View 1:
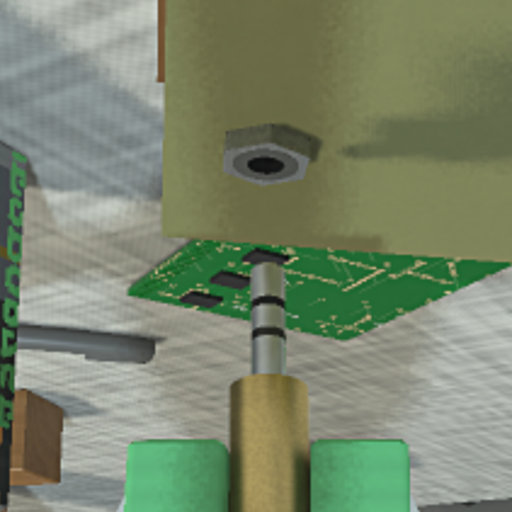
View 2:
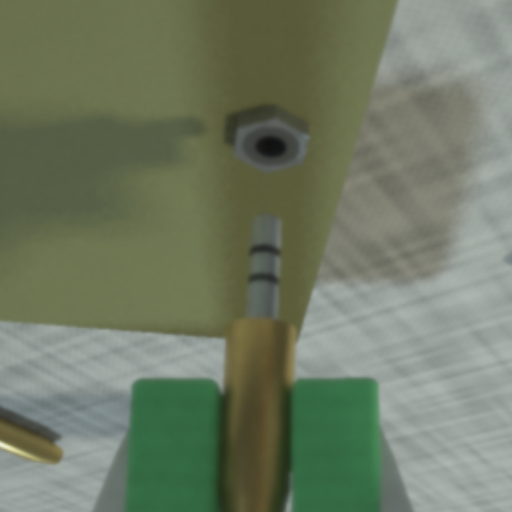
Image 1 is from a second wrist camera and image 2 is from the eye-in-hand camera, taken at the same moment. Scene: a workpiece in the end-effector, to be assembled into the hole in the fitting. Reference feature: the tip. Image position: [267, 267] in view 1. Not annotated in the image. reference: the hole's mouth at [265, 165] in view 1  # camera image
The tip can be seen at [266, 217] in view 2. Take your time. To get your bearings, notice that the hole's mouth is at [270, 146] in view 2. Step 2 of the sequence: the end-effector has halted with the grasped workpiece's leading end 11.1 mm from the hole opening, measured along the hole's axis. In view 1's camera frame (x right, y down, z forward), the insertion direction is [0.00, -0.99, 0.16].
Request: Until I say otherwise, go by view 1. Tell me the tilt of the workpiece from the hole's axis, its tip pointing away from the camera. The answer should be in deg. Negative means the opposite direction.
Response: 9
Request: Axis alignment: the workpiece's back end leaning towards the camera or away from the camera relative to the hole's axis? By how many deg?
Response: towards, 9 deg
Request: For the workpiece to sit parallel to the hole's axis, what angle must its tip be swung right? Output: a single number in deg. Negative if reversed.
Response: 1
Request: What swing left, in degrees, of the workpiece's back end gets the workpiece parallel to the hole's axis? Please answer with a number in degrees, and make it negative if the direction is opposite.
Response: 1
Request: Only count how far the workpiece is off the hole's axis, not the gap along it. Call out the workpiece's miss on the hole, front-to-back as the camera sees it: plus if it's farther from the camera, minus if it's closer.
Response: +0.7 mm
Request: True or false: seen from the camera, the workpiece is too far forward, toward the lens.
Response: False
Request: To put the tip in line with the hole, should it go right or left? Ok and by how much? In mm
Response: left, 0.4 mm
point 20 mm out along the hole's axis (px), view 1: [262, 348]
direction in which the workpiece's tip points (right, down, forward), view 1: [-0.04, -0.95, 0.31]
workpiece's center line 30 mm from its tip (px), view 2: [255, 467]
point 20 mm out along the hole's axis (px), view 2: [268, 286]
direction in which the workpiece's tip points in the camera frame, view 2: [0.02, -0.97, 0.25]
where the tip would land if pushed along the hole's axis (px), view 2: [267, 142]
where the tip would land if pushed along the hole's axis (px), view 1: [269, 168]
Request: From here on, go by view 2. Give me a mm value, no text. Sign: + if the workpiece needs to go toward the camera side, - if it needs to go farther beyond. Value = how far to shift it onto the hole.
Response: -0.7
